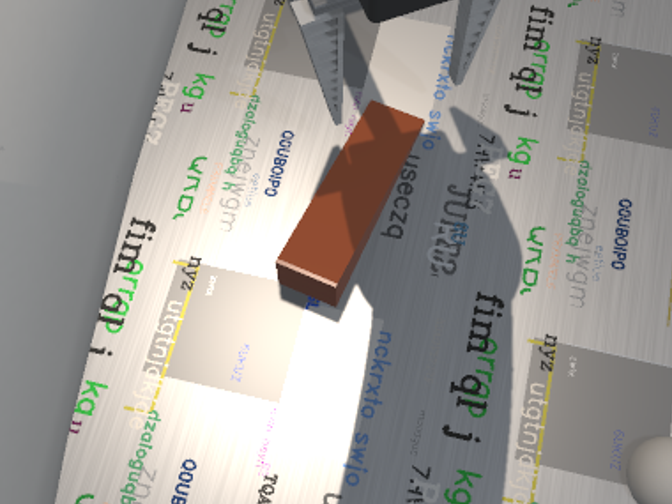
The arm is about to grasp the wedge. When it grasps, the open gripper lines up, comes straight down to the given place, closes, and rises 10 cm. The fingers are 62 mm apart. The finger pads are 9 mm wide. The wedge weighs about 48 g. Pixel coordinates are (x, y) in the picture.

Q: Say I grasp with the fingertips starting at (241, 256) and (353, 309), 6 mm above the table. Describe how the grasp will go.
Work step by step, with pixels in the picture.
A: Way in: clear.
The fingers overlap it by 20 mm from their tips.
Width at the pads: 30 mm
Once gripped, the pads press on it head-on.
Weight: about 48 g
Center of mass: (342, 216), 41 mm horizontally from the middle of where it's gripped
The pads can hold that.
Answer: It's held firmly, and lifts cleanly.
